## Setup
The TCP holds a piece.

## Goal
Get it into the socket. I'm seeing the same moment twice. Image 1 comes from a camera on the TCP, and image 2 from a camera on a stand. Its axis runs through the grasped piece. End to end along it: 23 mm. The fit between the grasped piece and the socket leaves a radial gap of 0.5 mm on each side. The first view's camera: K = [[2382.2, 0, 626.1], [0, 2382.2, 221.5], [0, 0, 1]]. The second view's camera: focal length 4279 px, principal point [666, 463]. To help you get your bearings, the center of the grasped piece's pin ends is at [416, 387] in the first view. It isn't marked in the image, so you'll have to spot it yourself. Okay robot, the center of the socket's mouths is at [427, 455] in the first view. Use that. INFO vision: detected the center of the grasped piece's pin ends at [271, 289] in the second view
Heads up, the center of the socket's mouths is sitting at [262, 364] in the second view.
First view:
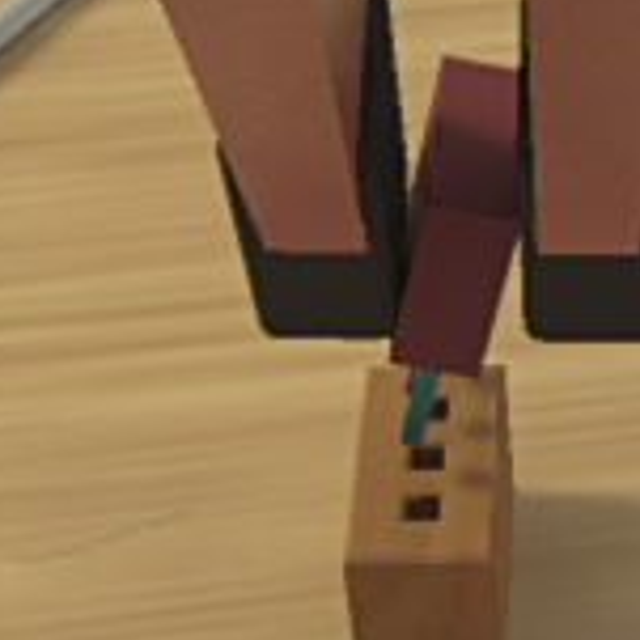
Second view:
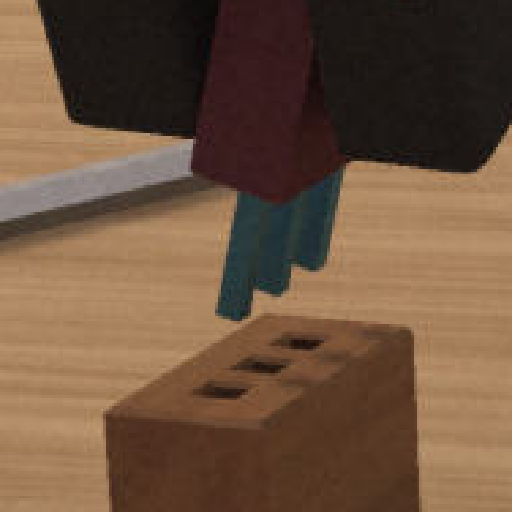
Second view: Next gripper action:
Swing the piece's tail end 13 deg left and 8 deg farther from the camera, pivoting on its leading end. Shift the piece 0.8 mm left and 3.0 mm closer to the camera. Then push it straight in.
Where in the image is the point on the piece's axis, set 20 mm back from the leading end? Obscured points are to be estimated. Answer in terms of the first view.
[472, 168]
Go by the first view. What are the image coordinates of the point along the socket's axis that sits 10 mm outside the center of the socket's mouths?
[416, 346]
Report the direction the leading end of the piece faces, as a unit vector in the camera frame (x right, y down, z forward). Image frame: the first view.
[-0.24, 0.76, 0.61]
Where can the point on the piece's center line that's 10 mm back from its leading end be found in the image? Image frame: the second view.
[301, 135]
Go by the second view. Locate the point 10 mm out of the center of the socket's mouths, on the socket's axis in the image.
[253, 200]
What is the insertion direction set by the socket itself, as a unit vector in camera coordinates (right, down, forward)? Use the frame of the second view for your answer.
[0.02, 0.95, 0.32]
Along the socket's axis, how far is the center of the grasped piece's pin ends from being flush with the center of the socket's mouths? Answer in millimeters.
3.7 mm
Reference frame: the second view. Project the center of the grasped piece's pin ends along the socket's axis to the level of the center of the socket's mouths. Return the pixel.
[274, 349]
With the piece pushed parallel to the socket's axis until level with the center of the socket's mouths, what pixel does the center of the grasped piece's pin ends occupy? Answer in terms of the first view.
[420, 427]
